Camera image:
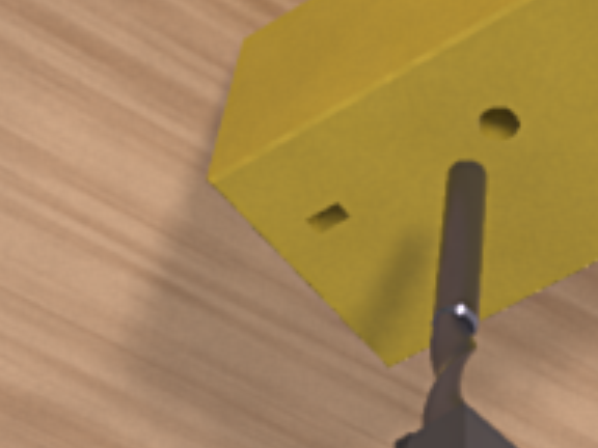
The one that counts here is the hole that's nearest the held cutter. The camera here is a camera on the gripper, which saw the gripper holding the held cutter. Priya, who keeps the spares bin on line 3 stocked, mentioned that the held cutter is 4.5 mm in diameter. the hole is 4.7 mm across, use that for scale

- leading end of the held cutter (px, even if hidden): (467, 175)
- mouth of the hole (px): (498, 123)
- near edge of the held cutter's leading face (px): (467, 161)
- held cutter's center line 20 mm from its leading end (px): (459, 278)
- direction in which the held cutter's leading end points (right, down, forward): [-0.01, -0.52, 0.85]
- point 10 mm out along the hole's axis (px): (497, 176)
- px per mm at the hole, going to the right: 8.9
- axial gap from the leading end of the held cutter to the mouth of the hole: 8.7 mm
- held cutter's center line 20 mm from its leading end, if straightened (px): (460, 293)
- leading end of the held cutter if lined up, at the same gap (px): (497, 169)
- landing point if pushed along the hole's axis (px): (469, 130)
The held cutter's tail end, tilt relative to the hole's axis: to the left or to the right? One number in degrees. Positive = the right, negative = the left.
-1
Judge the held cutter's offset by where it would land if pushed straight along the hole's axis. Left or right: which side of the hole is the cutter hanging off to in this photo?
left
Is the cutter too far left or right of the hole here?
left
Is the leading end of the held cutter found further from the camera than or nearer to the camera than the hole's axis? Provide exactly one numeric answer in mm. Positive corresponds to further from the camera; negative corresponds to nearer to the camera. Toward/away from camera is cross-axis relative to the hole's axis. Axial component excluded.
1.0
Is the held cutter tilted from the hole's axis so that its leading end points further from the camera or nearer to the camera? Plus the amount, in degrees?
further, 5°
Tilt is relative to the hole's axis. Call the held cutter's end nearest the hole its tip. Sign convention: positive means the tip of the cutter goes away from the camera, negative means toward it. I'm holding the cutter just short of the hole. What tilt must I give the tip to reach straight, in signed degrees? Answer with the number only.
-5
